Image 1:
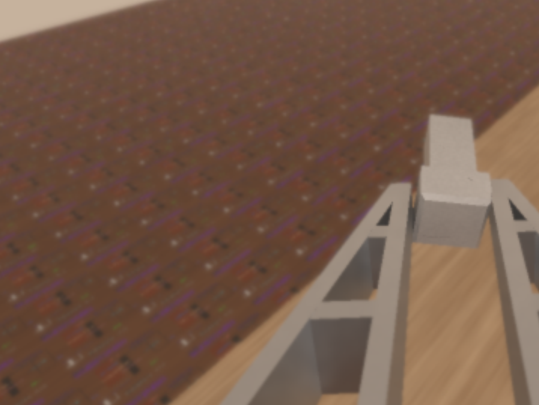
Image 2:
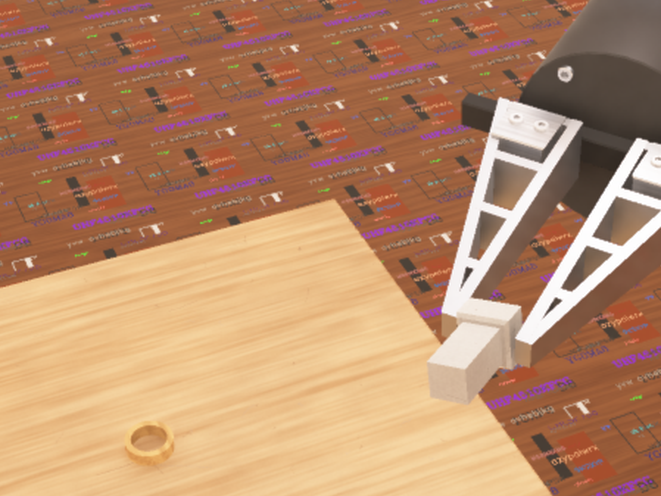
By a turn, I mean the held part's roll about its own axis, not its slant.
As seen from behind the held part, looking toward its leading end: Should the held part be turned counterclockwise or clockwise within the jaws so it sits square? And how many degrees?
11° counterclockwise
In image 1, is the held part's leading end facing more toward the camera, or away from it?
Away
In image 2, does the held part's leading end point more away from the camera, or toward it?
Toward
